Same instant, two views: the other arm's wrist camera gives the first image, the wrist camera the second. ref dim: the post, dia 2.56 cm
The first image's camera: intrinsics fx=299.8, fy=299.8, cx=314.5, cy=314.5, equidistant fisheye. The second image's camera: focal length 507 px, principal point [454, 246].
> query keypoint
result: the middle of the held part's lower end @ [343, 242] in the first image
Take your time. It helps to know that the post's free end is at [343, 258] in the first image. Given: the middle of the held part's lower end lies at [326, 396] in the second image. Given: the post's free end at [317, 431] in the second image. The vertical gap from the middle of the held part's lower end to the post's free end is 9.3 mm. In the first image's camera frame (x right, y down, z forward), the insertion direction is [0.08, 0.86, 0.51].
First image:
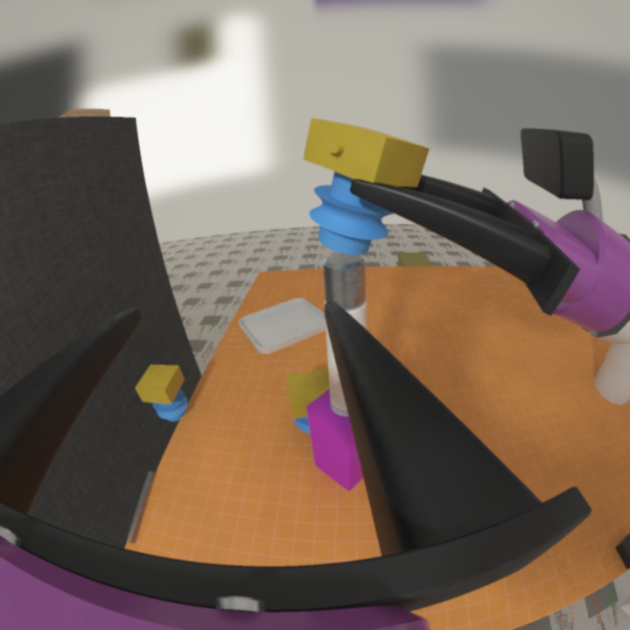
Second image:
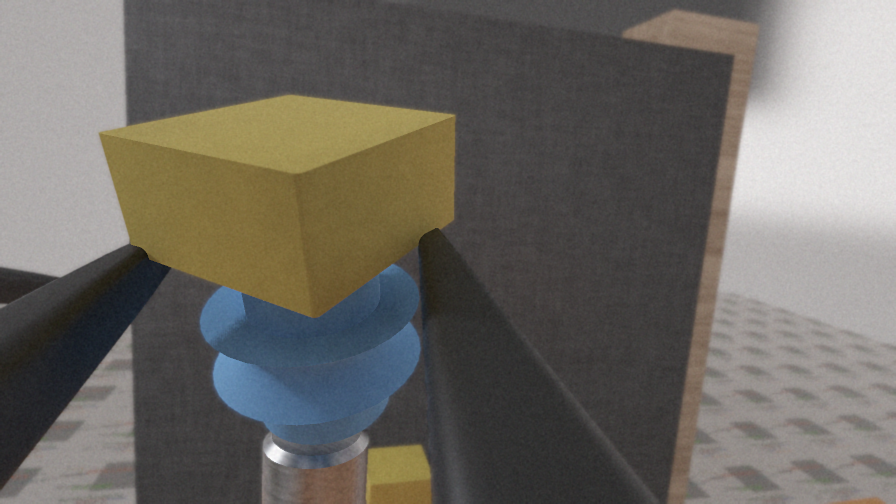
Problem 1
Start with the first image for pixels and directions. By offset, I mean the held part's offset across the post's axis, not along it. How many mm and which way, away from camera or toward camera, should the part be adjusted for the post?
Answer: 2 mm toward the camera.
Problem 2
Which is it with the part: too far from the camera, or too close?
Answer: Too far from the camera, 2 mm.
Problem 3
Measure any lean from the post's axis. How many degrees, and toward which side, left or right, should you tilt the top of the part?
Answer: 16 degrees, left
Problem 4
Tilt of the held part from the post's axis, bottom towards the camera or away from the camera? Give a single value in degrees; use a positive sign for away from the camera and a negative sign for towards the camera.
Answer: 7
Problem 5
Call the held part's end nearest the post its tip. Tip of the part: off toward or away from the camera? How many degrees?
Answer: Away, 7°
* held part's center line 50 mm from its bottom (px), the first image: [365, 161]
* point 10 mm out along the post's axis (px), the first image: [343, 242]
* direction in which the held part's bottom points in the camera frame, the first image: [-0.19, 0.76, 0.62]
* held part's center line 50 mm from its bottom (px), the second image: [303, 207]
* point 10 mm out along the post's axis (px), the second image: [318, 393]
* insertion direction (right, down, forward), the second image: [-0.07, 0.99, 0.15]
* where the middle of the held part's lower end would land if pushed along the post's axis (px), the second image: [325, 431]
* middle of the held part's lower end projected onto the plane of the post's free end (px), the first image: [344, 257]
